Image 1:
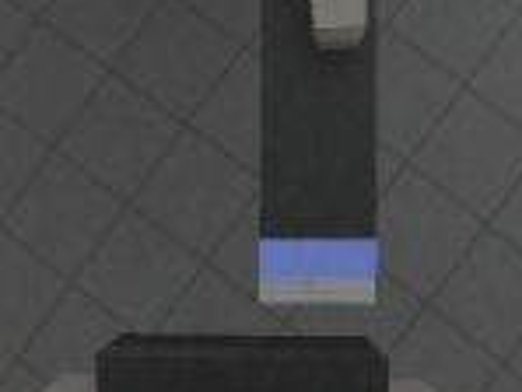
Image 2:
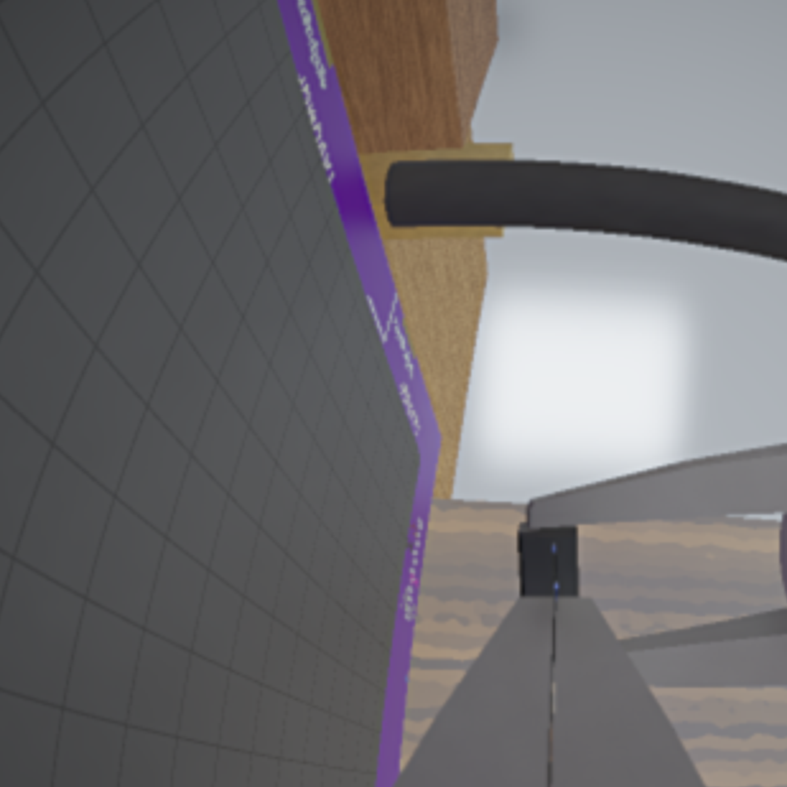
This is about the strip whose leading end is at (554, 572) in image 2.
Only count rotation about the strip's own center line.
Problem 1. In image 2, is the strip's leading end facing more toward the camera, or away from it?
away
